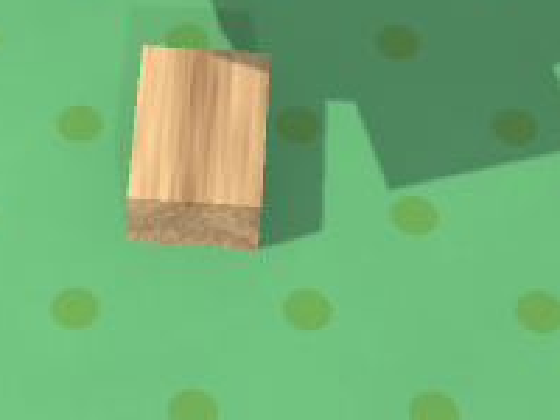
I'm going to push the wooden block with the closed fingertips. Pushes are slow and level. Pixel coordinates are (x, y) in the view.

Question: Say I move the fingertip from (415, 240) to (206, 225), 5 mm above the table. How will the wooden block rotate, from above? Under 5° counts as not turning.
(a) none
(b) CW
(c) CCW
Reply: b
